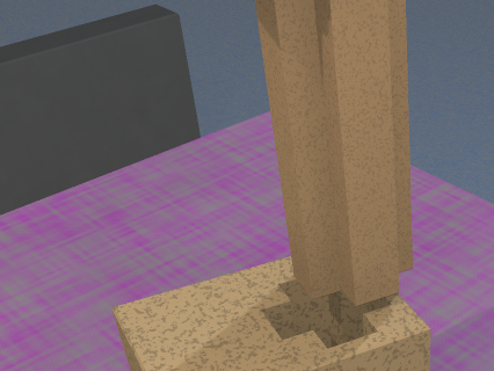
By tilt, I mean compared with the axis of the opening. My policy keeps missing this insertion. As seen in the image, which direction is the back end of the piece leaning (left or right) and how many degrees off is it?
Left, 2 degrees

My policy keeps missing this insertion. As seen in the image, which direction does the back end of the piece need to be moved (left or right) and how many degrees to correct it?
Right, 2 degrees

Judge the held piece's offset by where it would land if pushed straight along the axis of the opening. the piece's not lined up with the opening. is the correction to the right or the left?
to the left

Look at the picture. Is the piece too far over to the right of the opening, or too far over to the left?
right

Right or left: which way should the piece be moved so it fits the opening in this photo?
left

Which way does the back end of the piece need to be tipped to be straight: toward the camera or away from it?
The back end needs to be tipped toward the camera.

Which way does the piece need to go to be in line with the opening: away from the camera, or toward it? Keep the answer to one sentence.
It needs to go toward the camera.
